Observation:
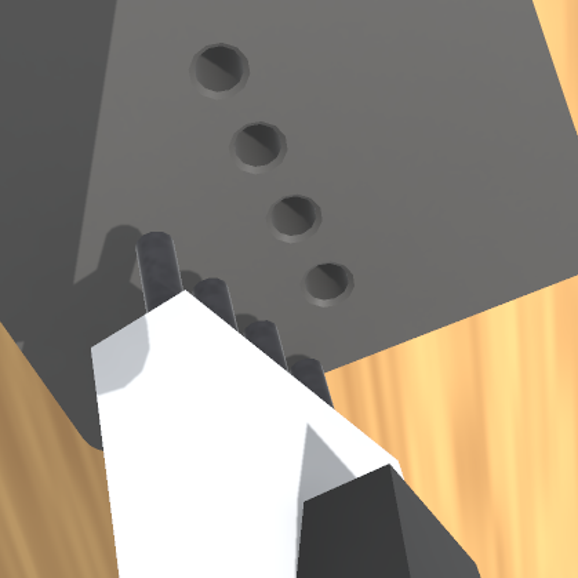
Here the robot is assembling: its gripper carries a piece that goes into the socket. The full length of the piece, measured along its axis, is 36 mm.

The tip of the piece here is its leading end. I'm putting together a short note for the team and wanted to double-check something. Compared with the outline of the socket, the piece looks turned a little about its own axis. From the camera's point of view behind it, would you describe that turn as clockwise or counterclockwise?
Counterclockwise
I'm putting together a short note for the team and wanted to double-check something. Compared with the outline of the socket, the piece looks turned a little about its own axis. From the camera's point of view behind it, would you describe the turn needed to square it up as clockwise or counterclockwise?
Clockwise
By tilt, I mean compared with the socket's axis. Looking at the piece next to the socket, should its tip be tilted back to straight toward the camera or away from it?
Its tip should be tilted back away from the camera.
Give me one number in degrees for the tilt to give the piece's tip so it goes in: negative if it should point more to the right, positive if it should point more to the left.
-5.5°
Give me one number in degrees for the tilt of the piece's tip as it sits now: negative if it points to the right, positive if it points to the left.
+5.5°
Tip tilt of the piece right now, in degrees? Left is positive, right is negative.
+5.5°
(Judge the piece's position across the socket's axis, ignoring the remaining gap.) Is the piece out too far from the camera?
Yes
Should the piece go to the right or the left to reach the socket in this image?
The right
